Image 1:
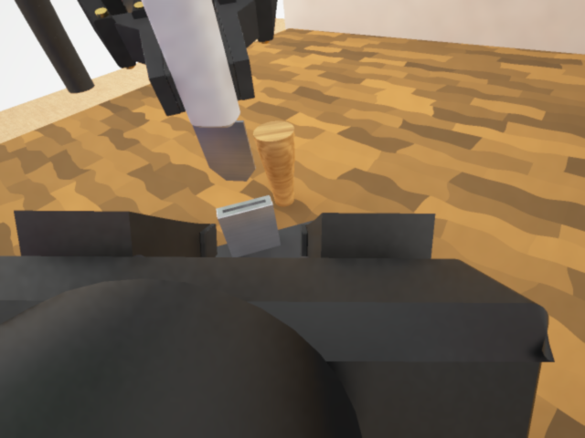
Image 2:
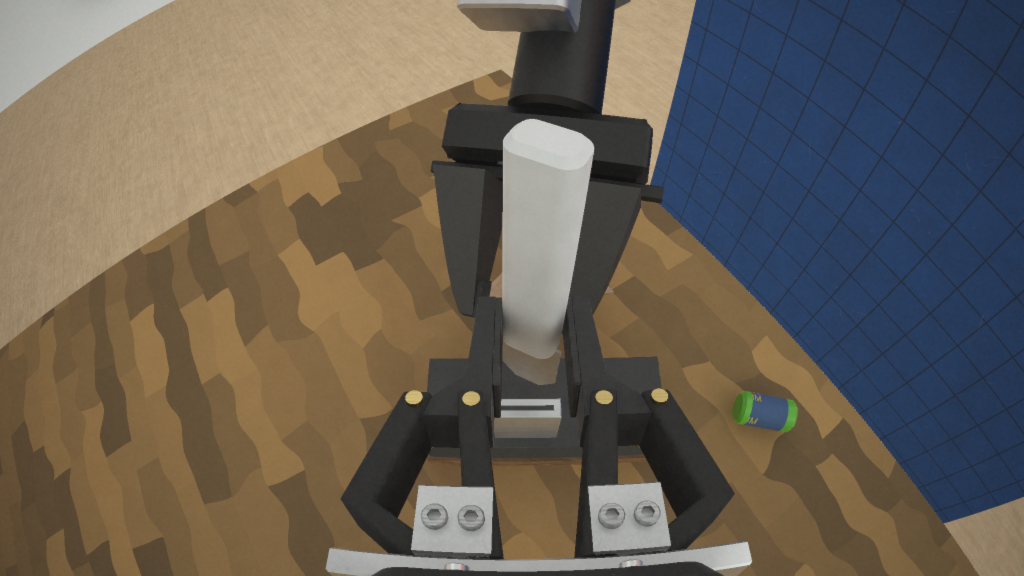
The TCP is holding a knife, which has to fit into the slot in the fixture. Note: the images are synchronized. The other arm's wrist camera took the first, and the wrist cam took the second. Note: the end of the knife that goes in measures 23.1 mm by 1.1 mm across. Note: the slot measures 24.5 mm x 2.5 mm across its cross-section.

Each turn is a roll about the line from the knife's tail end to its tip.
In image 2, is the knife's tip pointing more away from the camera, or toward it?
Away
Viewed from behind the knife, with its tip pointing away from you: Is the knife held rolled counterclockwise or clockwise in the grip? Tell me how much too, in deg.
Clockwise, 27°
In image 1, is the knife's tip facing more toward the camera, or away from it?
Away
